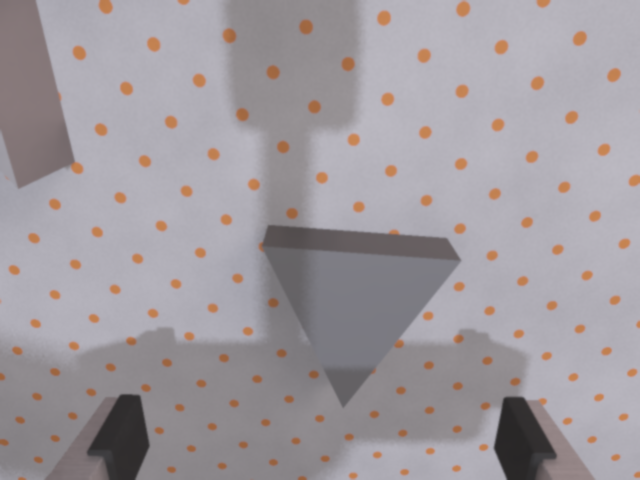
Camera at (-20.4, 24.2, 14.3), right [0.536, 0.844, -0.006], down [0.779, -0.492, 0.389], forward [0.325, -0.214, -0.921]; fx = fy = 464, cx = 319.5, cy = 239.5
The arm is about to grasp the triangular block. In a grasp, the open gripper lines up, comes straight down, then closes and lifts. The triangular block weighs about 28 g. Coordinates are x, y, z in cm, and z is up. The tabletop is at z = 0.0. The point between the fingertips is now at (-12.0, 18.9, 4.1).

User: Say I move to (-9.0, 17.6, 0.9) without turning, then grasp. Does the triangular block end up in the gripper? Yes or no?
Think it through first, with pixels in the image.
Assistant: Open fingertips: (202, 422) and (470, 424)
Their height above the table: 0.9 cm
Way in: clear.
Between the pads: nothing. They close 0.7 cm to the side of it.
Answer: No
